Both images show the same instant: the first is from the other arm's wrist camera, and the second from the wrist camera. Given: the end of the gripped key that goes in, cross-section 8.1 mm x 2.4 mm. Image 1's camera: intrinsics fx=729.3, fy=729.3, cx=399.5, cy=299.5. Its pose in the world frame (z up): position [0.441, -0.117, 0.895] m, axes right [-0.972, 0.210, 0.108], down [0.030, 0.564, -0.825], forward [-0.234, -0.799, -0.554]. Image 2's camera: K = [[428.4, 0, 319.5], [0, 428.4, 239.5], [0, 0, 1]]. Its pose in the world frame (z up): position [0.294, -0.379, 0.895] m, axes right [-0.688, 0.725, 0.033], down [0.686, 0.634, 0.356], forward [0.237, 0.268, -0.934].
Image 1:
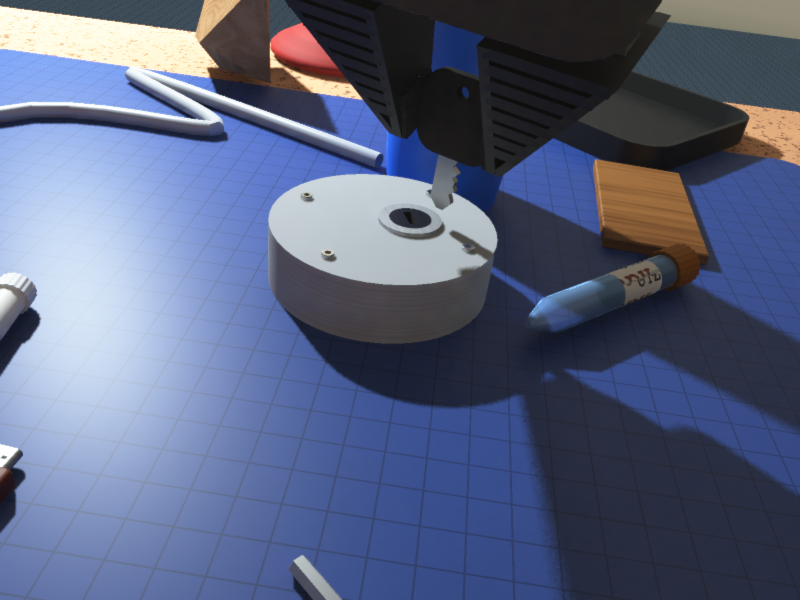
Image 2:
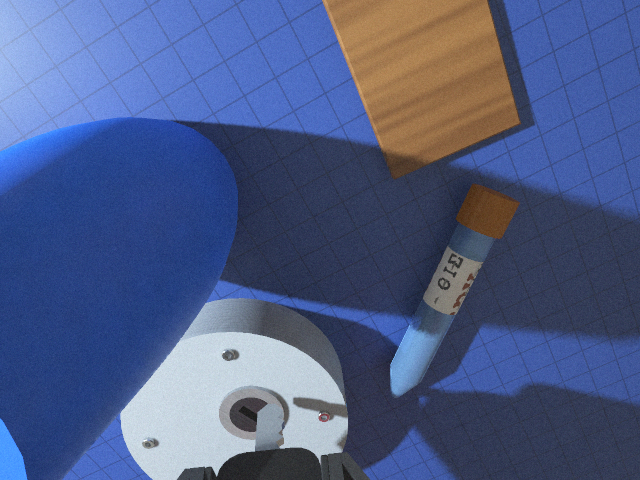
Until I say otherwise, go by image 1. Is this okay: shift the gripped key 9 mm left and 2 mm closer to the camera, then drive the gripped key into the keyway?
Not yet. Swing the gripped key's rear end 3° left, pivoting on its tip. Roll it 43° clockwise, as seen from its rear end. Then make that move, and slide it straight in.
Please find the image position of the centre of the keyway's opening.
(410, 218)
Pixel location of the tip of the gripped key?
(440, 207)
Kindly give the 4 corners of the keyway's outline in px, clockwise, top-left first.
(402, 212), (410, 211), (418, 224), (409, 224)
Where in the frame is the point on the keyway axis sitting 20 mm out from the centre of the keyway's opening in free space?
(417, 161)
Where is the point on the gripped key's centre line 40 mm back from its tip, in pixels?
(466, 88)
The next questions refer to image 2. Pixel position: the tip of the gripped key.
(271, 407)
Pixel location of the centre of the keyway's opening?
(251, 414)
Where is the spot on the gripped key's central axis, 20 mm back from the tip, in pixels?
(270, 460)
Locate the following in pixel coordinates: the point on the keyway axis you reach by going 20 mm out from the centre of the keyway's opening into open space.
(243, 467)
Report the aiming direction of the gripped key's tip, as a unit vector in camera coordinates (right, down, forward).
[-0.08, -0.35, 0.93]
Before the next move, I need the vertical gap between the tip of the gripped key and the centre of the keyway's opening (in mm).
4 mm
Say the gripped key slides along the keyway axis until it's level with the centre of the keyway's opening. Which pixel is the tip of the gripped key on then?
(272, 397)
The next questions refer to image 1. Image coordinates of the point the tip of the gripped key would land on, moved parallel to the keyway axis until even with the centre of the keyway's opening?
(439, 218)
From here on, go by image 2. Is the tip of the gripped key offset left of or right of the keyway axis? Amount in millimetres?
right, 6 mm
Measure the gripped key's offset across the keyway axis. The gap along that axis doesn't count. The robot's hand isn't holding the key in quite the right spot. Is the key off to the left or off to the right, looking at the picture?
It's off to the right.
